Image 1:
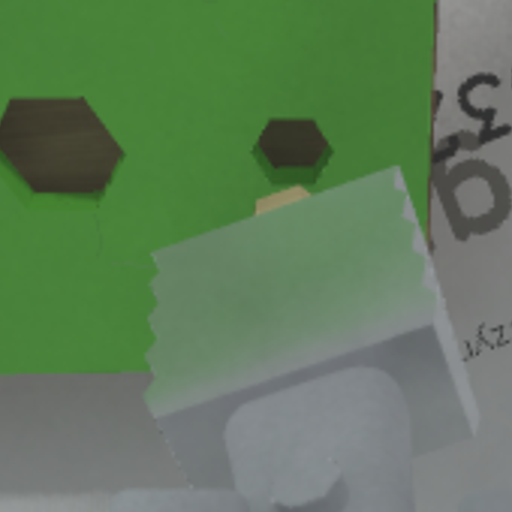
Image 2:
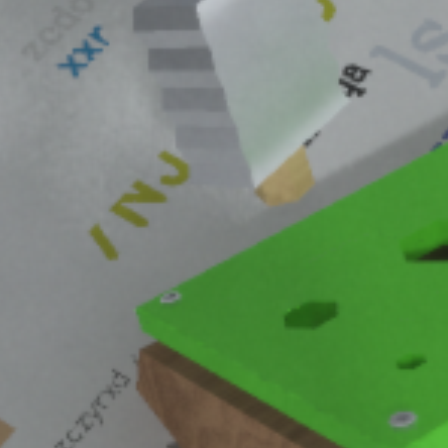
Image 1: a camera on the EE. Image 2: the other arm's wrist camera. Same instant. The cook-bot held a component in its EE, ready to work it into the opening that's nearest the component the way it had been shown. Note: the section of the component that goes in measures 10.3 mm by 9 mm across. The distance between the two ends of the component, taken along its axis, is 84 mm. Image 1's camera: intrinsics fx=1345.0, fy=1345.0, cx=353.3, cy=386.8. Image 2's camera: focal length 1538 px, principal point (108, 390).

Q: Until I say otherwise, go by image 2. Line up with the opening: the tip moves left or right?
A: left

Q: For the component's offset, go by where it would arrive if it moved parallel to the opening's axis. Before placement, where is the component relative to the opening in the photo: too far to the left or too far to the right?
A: It's too far to the right.

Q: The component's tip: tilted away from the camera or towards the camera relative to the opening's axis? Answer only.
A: away

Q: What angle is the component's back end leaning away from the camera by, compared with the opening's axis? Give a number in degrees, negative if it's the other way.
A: -3

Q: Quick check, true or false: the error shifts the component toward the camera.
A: True

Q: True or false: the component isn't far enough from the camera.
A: True

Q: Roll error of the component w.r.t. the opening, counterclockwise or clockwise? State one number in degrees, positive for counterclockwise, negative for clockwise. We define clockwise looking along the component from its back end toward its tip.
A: 19

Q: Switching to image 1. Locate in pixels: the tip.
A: (290, 224)

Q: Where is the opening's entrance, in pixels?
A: (292, 152)

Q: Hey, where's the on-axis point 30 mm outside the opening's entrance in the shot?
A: (289, 266)

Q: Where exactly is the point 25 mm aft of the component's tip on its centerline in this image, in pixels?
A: (305, 337)

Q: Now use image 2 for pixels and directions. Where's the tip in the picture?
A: (286, 191)

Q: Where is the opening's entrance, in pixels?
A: (311, 314)

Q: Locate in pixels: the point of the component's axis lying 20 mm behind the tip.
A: (252, 86)

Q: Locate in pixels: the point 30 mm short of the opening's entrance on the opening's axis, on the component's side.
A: (271, 162)

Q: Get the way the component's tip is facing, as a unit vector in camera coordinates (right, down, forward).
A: [0.34, 0.79, 0.51]

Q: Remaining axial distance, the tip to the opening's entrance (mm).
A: 25 mm

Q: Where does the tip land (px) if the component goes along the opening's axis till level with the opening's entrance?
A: (319, 318)

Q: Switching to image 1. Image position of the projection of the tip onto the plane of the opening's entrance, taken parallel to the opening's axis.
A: (293, 133)

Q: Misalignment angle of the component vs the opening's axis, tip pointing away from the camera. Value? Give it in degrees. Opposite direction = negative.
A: 1

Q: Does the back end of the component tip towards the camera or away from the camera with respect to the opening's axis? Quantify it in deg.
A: 1 deg towards
